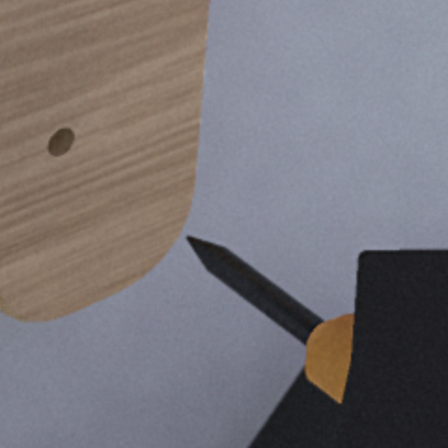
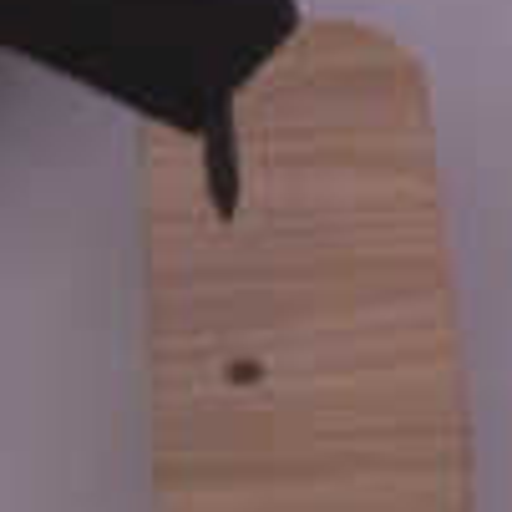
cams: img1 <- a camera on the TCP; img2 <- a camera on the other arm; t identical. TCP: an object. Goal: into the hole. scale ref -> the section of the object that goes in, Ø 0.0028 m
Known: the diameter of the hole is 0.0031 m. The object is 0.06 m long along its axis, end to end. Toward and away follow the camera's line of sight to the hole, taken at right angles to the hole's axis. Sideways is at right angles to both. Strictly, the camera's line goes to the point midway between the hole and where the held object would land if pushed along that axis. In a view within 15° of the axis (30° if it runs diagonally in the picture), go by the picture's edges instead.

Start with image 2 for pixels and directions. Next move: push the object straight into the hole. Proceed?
Yes. It's lined up and straight, so push it straight in.
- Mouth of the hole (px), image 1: (61, 142)
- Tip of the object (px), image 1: (187, 237)
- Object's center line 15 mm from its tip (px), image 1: (300, 322)
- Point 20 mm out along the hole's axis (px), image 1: (197, 245)
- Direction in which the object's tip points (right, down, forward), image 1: [-0.73, -0.49, 0.47]
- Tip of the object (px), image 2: (227, 223)
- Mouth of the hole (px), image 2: (243, 372)
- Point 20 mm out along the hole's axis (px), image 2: (226, 211)
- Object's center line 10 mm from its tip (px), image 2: (218, 136)
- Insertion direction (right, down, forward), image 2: [0.02, 0.64, 0.77]
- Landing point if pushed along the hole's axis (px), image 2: (243, 372)
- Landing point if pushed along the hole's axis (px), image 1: (61, 142)
